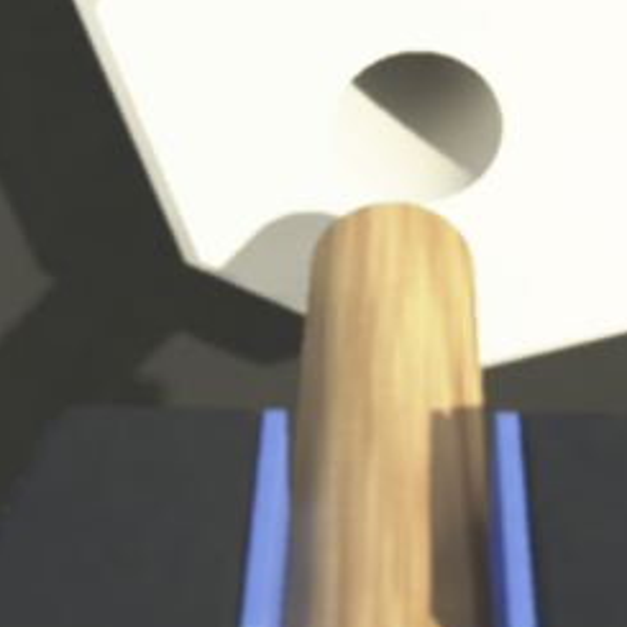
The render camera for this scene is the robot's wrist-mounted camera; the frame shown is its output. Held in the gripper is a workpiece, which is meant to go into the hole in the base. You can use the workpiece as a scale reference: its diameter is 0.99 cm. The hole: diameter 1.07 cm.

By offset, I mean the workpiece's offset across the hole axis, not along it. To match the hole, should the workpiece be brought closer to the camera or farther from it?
Closer
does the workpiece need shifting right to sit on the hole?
yes
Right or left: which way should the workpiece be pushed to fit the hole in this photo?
It should be pushed to the right.
